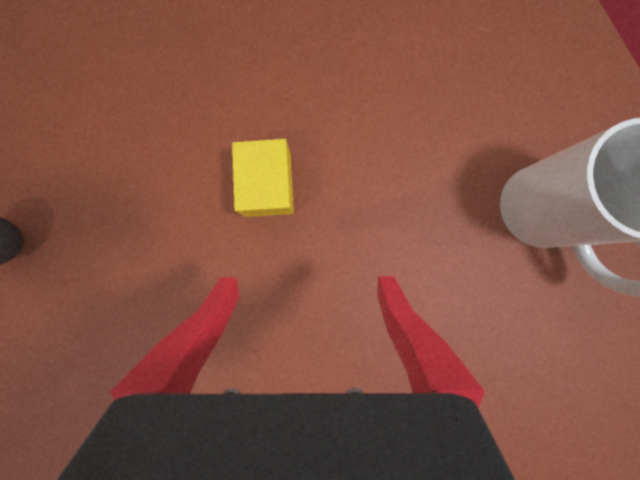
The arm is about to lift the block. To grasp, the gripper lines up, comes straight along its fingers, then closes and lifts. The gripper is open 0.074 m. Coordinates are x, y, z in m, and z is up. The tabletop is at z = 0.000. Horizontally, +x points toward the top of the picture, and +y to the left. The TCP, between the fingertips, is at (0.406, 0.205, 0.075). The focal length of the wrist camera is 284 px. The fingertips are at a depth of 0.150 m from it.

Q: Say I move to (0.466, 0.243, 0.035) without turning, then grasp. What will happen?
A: The fingers miss it, and close on air.

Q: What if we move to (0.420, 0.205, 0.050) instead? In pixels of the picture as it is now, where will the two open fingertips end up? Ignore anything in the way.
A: (250, 260) and (369, 259)

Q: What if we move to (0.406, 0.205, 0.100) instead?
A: (220, 291) and (388, 290)

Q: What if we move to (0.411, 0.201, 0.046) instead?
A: (256, 275) and (374, 274)

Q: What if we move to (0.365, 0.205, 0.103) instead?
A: (215, 390) and (392, 389)
